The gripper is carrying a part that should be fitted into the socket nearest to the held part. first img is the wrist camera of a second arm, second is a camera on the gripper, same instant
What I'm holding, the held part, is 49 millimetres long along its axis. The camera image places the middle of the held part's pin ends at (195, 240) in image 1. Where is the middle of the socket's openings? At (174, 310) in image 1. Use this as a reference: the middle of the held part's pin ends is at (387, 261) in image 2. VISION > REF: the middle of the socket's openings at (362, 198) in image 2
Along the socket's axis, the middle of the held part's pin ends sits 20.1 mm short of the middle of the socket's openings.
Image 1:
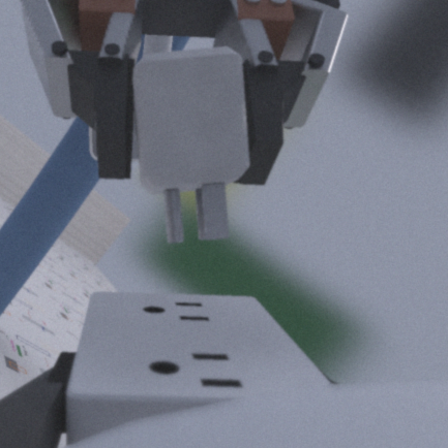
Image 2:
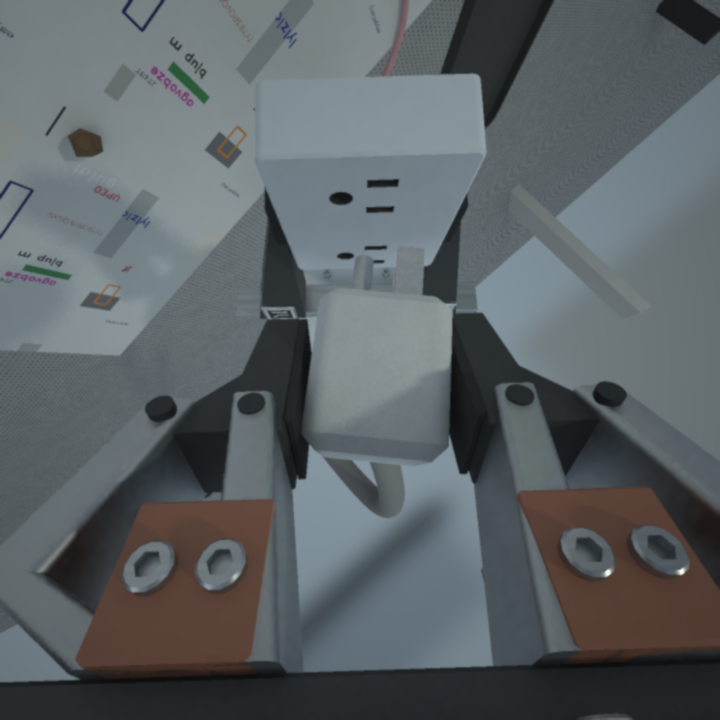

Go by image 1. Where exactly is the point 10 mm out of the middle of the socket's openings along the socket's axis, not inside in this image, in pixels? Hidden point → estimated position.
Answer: (176, 277)

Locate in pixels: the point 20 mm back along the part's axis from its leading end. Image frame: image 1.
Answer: (190, 171)

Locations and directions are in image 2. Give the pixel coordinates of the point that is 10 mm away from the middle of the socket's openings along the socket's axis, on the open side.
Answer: (363, 232)

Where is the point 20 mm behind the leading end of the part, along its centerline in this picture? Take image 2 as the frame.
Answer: (381, 334)

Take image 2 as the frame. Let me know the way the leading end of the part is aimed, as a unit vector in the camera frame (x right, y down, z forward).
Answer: [0.10, -0.95, 0.29]

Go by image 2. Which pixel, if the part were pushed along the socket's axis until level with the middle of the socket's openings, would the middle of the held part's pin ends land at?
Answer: (384, 187)

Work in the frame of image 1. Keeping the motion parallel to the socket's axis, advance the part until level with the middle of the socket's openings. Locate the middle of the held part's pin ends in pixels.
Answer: (191, 306)

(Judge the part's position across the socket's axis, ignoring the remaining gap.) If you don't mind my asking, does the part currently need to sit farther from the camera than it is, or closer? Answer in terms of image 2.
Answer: farther

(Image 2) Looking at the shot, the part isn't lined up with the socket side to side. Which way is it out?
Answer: Right

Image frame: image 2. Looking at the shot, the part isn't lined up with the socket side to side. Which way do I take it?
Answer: Left

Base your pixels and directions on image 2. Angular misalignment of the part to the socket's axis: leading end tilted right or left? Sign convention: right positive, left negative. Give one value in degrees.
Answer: 7

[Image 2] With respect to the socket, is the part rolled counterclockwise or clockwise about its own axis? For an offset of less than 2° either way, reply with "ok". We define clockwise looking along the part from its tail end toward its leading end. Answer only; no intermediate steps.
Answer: ok

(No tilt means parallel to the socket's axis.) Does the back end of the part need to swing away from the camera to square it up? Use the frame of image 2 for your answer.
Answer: Yes
